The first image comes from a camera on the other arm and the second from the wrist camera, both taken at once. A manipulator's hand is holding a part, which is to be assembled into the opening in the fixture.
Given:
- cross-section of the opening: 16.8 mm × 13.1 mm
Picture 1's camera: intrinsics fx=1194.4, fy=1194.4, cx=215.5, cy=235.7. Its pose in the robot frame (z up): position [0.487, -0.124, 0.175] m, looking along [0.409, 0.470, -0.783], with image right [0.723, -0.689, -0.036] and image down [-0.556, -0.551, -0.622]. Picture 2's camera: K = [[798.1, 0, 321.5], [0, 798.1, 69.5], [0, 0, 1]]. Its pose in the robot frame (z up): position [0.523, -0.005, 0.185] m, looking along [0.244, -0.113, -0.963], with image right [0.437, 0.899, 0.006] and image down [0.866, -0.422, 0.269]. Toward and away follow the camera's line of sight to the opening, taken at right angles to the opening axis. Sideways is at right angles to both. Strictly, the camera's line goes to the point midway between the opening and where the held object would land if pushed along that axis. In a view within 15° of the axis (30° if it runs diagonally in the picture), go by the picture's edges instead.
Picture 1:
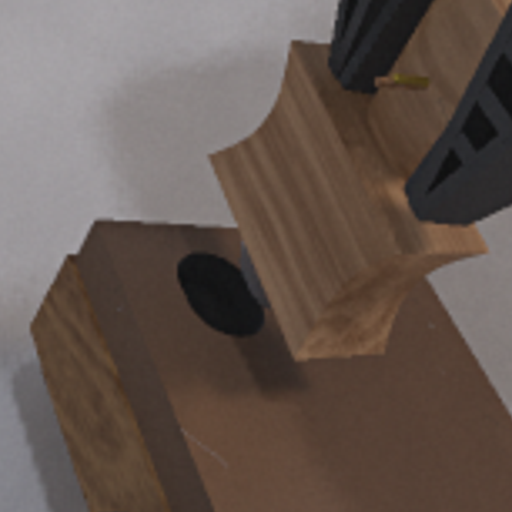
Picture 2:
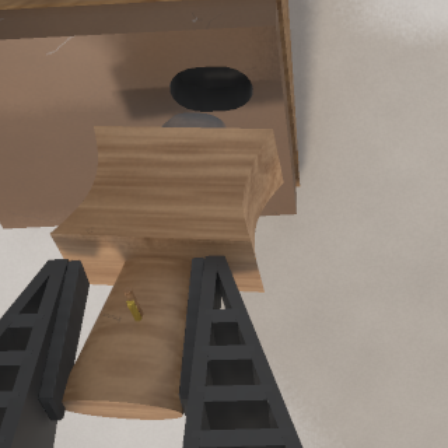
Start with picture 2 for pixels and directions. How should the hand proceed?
Swing the part's back end 7.6° right, pivoting on its tip. Turn it 2.8° clockwise, as seen from its back end. Shift the part 2 mm right and 5 mm closer to the camera. Then guide it straight in.
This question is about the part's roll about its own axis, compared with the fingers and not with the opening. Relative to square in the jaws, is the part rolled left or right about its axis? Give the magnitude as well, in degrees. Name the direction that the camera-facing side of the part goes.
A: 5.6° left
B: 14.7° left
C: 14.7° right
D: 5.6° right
A
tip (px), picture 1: (269, 279)
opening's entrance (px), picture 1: (220, 293)
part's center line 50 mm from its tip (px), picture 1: (476, 42)
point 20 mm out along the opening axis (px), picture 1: (282, 199)
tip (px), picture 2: (198, 128)
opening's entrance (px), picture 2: (211, 89)
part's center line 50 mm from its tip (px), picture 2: (129, 369)
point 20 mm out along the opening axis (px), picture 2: (204, 168)
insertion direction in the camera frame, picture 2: [-0.03, -0.71, 0.71]
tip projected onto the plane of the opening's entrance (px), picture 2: (200, 104)
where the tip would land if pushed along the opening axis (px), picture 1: (250, 308)
